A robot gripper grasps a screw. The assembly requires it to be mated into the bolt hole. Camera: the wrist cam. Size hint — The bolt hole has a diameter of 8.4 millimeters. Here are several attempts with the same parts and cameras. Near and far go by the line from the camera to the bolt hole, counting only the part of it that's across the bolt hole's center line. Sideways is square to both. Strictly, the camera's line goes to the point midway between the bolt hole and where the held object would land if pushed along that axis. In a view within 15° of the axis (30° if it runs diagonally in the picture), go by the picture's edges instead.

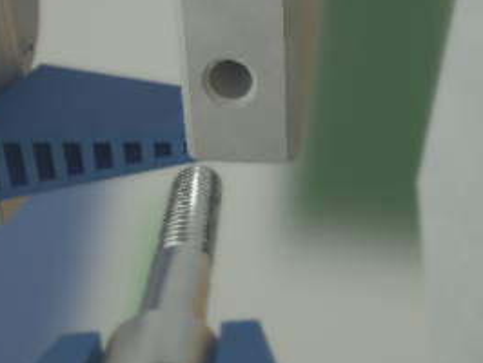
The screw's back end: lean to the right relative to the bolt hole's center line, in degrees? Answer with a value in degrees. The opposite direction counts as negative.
+5.0
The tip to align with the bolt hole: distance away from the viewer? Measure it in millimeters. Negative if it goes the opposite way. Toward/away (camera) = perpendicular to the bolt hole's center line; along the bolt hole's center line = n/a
-4.2
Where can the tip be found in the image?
x=197, y=185
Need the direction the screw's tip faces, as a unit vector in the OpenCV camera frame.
[-0.03, -0.27, 0.96]
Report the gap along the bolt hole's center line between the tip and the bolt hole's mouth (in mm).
26.5

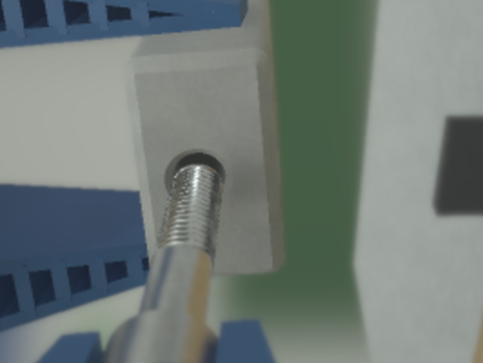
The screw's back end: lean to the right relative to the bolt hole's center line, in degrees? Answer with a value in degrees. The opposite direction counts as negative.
0.0
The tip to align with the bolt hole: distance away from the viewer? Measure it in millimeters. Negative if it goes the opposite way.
0.0
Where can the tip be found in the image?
x=197, y=185
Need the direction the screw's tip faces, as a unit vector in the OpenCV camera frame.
[-0.03, -0.27, 0.96]
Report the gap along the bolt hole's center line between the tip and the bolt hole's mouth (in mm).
1.8

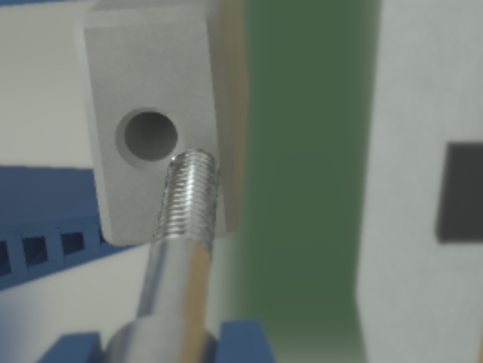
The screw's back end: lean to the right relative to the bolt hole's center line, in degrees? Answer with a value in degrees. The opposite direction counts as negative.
+3.0
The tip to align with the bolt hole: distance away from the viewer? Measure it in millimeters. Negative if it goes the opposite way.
-1.2
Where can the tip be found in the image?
x=194, y=168
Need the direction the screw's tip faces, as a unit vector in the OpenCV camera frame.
[-0.04, -0.35, 0.94]
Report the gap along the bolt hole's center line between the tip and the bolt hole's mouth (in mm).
2.8

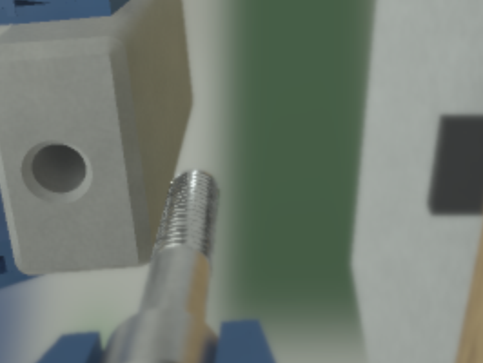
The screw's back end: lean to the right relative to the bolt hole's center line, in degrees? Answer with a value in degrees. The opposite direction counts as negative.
+0.1
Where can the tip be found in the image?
x=194, y=190
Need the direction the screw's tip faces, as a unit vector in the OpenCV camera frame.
[-0.04, -0.25, 0.97]
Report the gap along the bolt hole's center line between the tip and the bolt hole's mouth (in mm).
0.2
